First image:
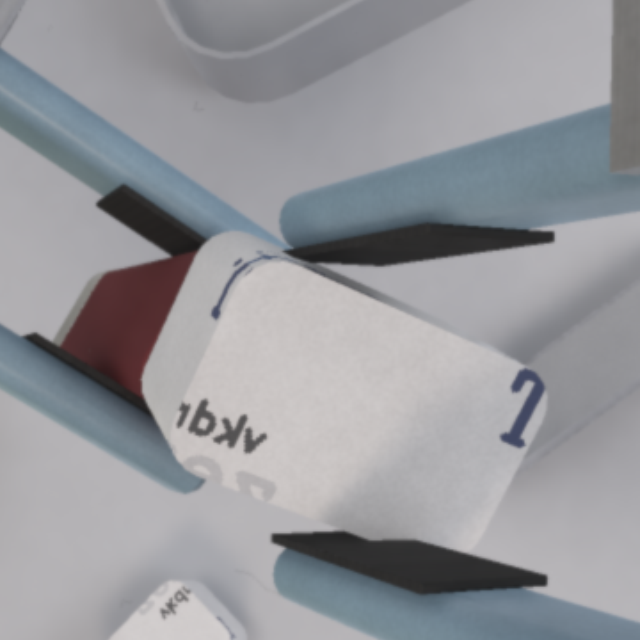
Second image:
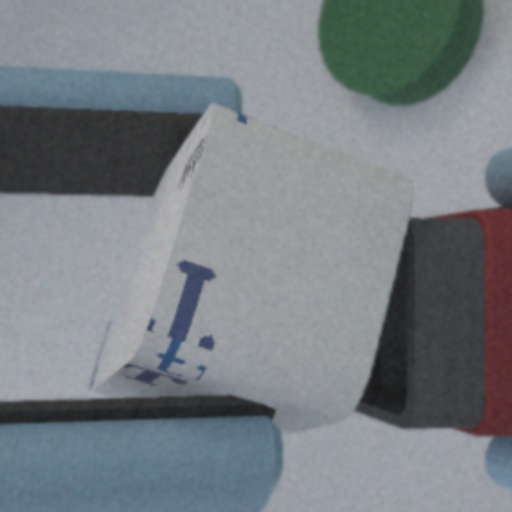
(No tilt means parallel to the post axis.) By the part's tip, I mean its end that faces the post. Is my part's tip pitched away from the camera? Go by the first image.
Yes.
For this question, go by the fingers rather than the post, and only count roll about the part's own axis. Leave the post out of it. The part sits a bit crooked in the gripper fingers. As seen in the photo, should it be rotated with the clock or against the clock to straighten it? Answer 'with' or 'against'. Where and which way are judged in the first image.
against
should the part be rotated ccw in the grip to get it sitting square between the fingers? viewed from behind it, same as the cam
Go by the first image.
yes
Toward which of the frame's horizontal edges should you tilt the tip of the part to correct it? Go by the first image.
Toward the bottom edge
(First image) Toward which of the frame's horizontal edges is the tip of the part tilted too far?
Toward the top edge
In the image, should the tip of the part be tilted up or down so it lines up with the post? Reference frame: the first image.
down
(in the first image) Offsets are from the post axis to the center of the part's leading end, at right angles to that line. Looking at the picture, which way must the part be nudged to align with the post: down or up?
Down
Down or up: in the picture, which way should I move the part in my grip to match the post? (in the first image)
down
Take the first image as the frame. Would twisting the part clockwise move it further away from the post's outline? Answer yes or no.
No
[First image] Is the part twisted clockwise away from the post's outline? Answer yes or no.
No
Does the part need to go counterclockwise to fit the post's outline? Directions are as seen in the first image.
No
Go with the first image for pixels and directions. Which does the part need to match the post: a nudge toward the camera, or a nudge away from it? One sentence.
It needs a nudge away from the camera.
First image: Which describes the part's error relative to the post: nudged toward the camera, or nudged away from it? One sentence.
It's nudged toward the camera.
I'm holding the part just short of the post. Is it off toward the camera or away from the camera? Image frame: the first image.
It's off toward the camera.
